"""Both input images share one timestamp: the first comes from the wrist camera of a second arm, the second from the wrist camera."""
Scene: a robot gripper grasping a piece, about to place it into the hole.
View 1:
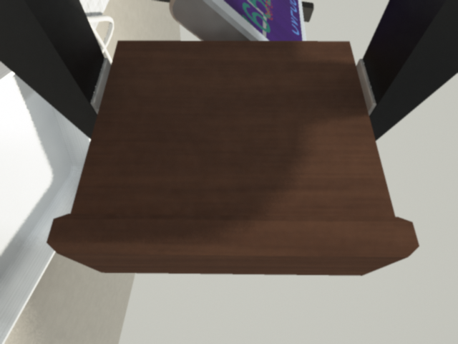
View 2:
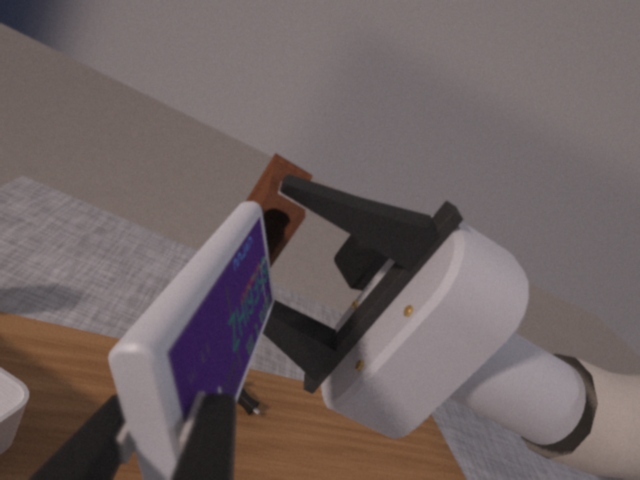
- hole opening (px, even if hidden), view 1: (232, 70)
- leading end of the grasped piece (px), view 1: (247, 57)
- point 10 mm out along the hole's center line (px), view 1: (233, 42)
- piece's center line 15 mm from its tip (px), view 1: (250, 26)
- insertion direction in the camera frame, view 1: [-0.01, 0.88, -0.47]
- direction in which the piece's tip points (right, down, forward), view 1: [-0.09, 0.80, -0.59]
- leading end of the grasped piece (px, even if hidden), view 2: (257, 255)
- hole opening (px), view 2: (253, 256)
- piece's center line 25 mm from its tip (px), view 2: (241, 282)
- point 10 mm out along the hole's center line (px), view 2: (250, 269)
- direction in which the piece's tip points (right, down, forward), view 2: [0.08, -0.34, 0.94]
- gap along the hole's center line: 4.3 mm
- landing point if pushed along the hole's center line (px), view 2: (258, 249)
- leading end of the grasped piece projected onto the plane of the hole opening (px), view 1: (247, 69)
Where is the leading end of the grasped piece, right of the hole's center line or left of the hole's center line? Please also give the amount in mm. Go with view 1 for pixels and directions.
3.7 mm right
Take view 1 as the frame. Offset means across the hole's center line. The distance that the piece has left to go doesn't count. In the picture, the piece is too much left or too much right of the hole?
Too much right
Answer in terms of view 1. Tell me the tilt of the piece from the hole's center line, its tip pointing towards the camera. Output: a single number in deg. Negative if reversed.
9
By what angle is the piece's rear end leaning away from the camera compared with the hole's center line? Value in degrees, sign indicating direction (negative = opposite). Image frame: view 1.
9
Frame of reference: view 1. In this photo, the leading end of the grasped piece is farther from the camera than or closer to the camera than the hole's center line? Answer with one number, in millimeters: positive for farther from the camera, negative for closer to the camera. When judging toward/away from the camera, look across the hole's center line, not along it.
0.0
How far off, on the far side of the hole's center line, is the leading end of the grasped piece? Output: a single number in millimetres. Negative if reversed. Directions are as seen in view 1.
0.0
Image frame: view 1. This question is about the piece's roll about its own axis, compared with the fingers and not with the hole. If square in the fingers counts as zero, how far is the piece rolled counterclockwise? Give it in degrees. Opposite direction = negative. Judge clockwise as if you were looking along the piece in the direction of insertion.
6
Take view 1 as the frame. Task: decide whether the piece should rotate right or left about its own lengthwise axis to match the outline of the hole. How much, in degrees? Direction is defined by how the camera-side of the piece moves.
39 deg left
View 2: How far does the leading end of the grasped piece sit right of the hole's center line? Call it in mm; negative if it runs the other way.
1.2
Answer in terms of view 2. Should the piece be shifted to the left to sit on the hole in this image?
Yes
